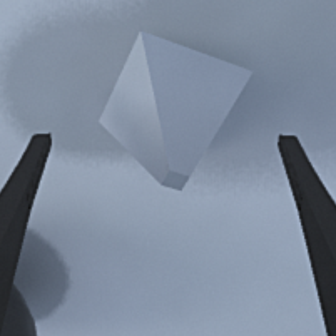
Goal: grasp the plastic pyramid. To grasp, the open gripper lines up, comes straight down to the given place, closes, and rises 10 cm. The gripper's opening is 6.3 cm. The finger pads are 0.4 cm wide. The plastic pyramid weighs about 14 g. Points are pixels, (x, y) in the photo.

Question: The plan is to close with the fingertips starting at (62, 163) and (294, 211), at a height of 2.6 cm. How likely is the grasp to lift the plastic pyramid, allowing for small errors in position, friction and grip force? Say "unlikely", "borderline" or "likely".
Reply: borderline
